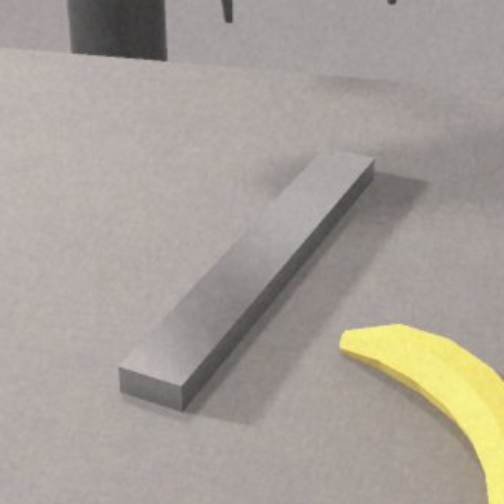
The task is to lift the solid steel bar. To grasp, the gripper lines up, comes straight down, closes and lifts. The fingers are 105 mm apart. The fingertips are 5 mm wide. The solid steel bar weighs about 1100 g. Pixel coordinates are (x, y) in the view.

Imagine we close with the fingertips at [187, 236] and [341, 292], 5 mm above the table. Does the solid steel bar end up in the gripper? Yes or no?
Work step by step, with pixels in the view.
Way in: clear.
The fingers overlap it by 11 mm from their tips.
Width at the pads: 35 mm
Once gripped, the pads press on it about 10° from head-on.
Weight: about 1100 g
Center of mass: [264, 259], 1 mm horizontally from the middle of where it's gripped
The pads can hold that.
Answer: Yes
